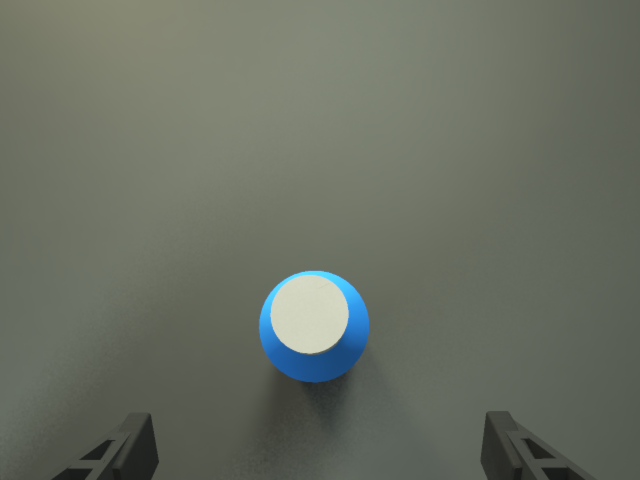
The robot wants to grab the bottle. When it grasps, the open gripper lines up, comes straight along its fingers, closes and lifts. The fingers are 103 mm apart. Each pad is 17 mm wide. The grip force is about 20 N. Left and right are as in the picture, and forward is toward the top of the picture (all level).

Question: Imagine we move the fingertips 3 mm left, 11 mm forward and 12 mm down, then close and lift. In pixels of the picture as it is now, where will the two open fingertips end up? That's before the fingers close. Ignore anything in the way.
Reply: [162, 399] and [457, 397]

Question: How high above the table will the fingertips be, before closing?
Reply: 143 mm

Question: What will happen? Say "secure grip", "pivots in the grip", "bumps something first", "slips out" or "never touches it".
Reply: never touches it
